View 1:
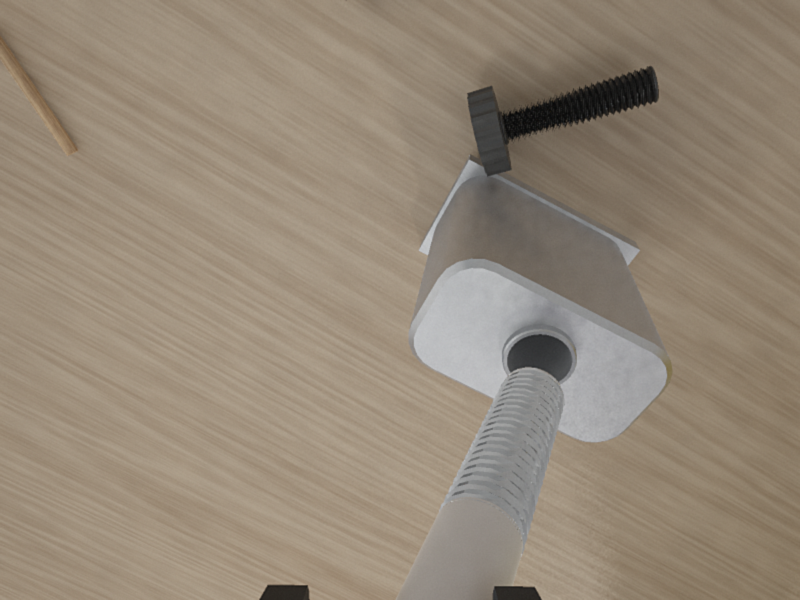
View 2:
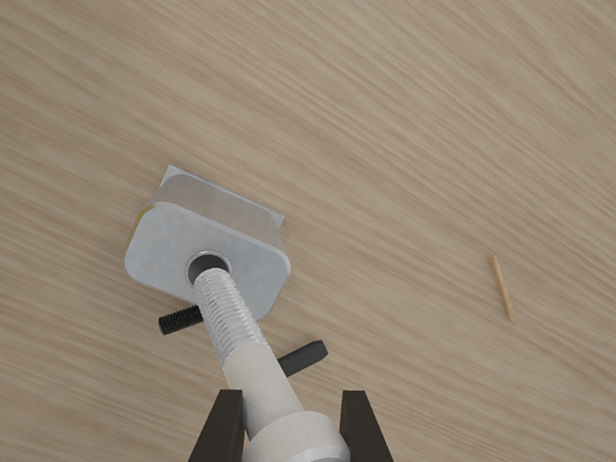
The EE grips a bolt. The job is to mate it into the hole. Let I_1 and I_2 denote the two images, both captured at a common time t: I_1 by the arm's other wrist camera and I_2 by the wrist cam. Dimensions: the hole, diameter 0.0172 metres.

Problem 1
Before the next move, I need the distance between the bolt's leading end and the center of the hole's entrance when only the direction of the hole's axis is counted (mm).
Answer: 14 mm
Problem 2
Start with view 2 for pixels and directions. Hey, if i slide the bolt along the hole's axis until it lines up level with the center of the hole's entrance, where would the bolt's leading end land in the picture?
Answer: (214, 272)
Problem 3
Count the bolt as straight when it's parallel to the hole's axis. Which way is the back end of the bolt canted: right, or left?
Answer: It's canted right.
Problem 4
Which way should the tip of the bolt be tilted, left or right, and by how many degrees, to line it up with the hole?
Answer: Right, 15 degrees
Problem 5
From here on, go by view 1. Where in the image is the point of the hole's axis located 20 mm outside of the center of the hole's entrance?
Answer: (544, 409)
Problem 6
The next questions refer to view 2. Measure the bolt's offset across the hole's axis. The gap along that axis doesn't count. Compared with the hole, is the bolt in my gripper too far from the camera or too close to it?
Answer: It's too close to the camera.
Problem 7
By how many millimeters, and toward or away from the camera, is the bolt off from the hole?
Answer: 1 mm toward the camera.
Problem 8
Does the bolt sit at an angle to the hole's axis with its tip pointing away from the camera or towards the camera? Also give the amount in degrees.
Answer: towards, 5°
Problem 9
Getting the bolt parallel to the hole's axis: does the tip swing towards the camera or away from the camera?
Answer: away
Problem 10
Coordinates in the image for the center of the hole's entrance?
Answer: (208, 273)
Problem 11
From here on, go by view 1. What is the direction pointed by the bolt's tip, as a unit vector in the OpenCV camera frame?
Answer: [0.38, -0.34, 0.86]
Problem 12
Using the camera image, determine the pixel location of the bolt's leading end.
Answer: (532, 394)
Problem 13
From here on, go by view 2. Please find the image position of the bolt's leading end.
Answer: (212, 285)
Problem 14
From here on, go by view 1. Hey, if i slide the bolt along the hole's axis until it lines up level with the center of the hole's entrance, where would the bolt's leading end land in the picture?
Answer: (529, 361)
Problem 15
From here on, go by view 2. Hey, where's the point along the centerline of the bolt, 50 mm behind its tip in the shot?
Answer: (248, 362)
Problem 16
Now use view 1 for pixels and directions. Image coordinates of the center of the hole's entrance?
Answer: (539, 361)
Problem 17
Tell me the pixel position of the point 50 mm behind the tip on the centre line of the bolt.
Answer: (479, 533)
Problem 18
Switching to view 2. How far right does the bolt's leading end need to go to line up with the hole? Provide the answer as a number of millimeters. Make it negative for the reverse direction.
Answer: -2
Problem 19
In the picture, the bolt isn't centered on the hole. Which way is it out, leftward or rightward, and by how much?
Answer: Rightward, 2 mm
